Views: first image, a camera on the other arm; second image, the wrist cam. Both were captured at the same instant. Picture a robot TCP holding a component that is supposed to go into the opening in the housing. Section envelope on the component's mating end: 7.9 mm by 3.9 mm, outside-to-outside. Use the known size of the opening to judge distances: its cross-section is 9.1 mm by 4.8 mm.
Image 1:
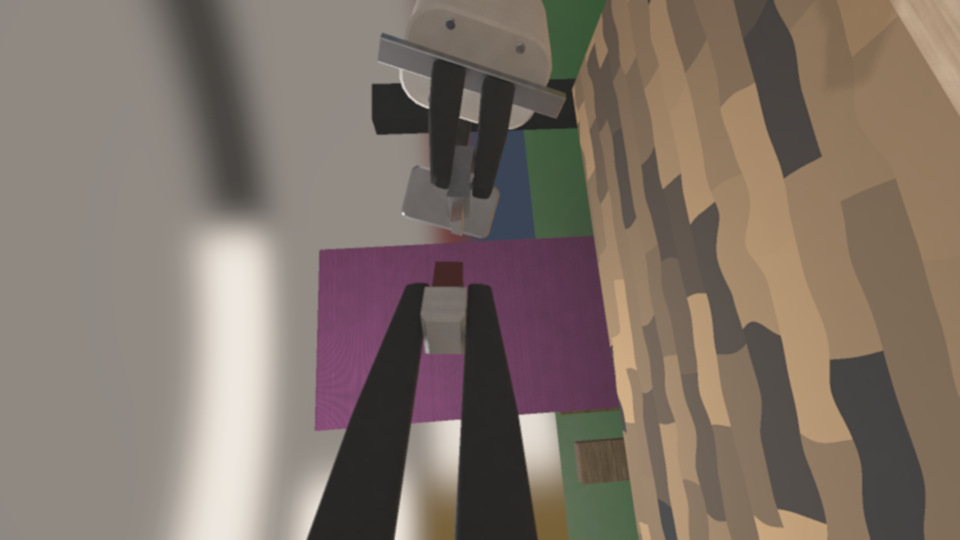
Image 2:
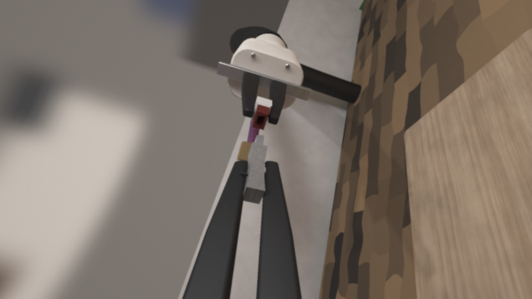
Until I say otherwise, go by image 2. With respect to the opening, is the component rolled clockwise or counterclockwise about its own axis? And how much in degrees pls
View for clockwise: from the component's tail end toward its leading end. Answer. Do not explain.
0°

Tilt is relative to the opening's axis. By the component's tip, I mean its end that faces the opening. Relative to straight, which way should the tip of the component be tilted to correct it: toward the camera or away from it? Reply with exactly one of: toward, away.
away

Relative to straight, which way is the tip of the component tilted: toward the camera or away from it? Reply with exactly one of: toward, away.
toward

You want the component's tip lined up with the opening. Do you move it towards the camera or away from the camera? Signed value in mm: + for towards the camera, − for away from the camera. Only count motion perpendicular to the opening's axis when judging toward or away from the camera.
0
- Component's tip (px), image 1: (456, 228)
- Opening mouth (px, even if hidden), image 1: (450, 276)
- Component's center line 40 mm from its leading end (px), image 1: (464, 158)
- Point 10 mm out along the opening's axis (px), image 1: (452, 255)
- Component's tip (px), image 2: (258, 139)
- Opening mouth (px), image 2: (260, 120)
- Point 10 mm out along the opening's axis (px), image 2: (259, 127)
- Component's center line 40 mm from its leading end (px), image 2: (253, 193)
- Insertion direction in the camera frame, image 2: [0.03, -0.53, 0.85]
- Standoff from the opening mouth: 25 mm
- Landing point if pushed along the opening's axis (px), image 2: (260, 120)
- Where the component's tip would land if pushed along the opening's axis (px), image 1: (451, 277)
